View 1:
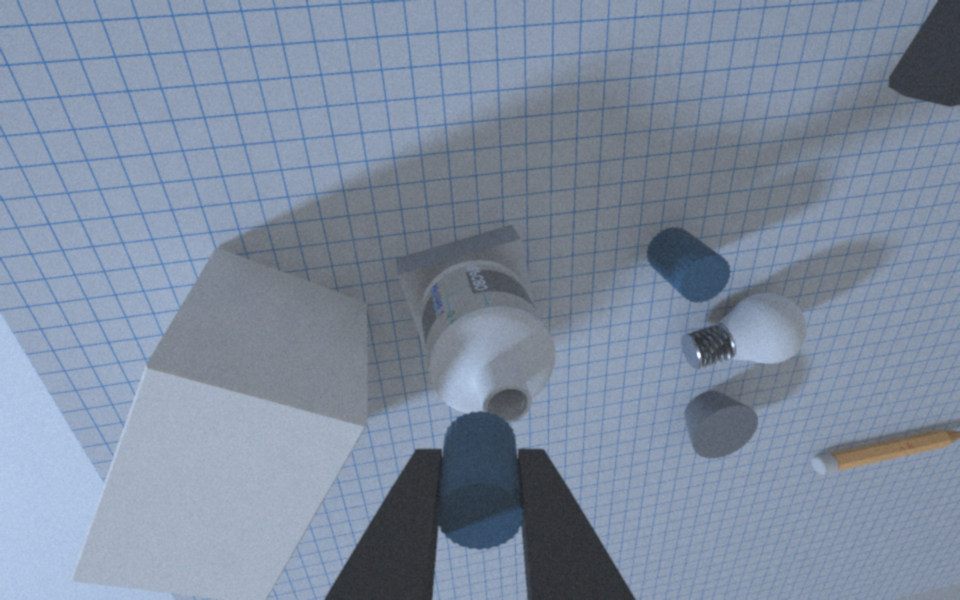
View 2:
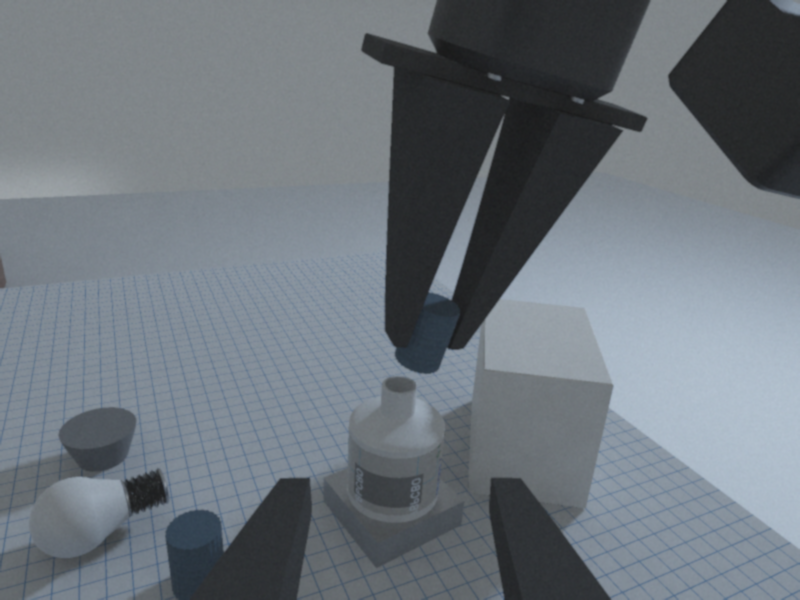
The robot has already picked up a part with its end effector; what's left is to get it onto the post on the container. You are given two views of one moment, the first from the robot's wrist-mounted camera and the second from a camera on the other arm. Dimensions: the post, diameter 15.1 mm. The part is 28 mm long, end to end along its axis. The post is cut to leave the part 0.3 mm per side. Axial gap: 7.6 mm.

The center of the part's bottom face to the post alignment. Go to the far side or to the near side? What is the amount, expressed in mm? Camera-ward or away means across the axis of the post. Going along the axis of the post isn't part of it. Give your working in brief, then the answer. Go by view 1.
View 1: leading end at (479, 441), post at (507, 405)
View 2: leading end at (417, 359), post at (399, 384)
Let g be the gap along the axis, d the offset away from view 1's camera, and s the offset to the right in view 1
s ≈ -10.8 mm
In view 1 it looks 6.9 mm out along the axis: 0.69 g + 0.72 d + 0.04 s = 6.9
In view 2 it looks 6.9 mm across the axis (right is positive): -0.6 d - 0.8 s = 6.9
Solving: g = 7.6 mm, d = 2.9 mm
Answer: Near side, 2.9 mm
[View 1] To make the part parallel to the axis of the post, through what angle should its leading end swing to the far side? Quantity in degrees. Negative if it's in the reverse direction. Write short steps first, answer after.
Leading end at (479, 441)
20 mm back along its center line: (479, 492)
If it were straight, that would be at (494, 498)
The difference has a component of 9.0 px to the near side
At about 2.64 px/mm, that's 9.0 / 2.64 = 3.4 mm
Its tail end leans asin(3.4 / 20) = 10° that way, so its leading end points to the far side
Answer: -10
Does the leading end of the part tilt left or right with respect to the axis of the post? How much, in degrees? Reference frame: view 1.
Right, 9°
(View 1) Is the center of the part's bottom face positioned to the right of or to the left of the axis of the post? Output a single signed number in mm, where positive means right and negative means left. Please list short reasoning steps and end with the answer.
Leading end at (479, 441), post at (507, 405)
Gap along the axis ≈ 7.6 mm
Pushed straight on, it lands at (475, 422)
Its miss has a component of 36.2 px left
Scale that way ≈ 3.37 px/mm
Offset = 36.2 / 3.37 = 10.7 mm
Answer: -10.7
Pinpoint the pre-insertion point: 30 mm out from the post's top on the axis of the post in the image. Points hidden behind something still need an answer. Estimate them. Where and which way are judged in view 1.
(535, 486)
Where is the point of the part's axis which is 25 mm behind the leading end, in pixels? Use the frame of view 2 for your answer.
(434, 310)
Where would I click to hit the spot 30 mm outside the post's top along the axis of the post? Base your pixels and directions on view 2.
(403, 320)
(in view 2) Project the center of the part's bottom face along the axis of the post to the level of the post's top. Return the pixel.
(415, 375)
